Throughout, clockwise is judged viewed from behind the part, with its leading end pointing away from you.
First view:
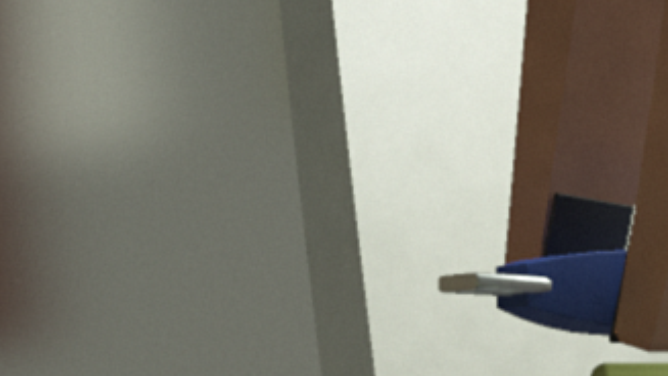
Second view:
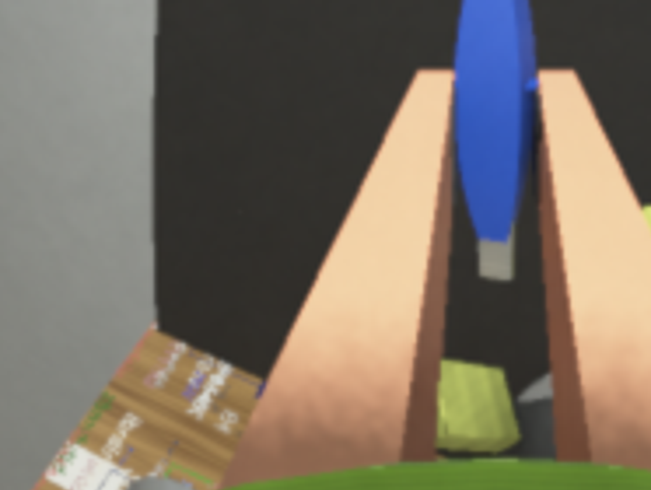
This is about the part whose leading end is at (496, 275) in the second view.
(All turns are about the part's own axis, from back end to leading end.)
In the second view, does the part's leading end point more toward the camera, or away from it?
away
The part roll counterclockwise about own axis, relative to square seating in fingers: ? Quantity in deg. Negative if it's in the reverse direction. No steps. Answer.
-16
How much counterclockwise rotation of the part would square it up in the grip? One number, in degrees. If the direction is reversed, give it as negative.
16
